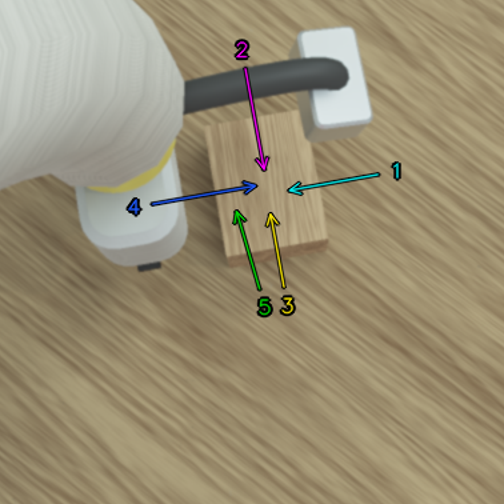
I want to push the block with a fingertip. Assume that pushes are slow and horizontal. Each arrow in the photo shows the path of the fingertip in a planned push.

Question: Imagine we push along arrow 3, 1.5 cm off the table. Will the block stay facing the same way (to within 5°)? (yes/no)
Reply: yes
